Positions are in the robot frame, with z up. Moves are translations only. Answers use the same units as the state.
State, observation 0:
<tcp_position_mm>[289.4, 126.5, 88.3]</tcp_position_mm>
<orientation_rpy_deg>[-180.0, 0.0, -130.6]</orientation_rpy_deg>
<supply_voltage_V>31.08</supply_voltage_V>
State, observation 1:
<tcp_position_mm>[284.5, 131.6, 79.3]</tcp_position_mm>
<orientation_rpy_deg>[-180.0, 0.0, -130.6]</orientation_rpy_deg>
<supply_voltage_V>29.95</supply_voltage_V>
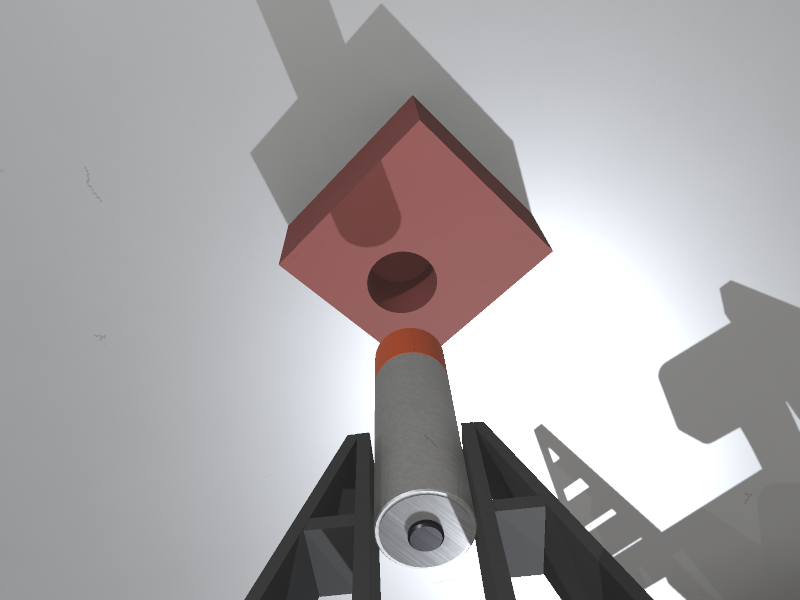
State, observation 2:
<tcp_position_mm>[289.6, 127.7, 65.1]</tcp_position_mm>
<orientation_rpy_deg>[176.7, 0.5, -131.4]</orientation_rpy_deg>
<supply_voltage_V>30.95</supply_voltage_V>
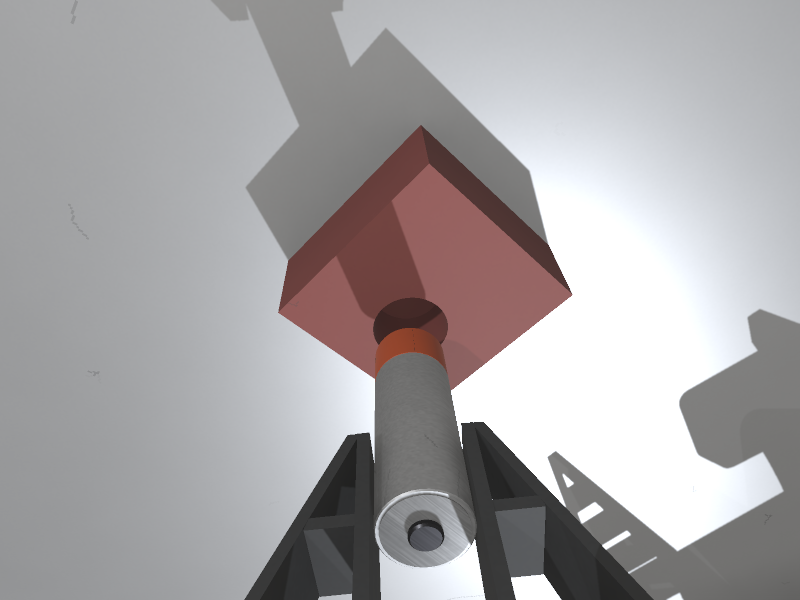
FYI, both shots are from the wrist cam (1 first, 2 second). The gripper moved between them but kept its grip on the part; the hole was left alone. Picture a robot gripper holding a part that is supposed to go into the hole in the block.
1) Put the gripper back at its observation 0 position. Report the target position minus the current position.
[-0.2, -1.2, 23.2]
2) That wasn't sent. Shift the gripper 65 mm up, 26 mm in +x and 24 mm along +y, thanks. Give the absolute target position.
[315.6, 151.7, 130.1]
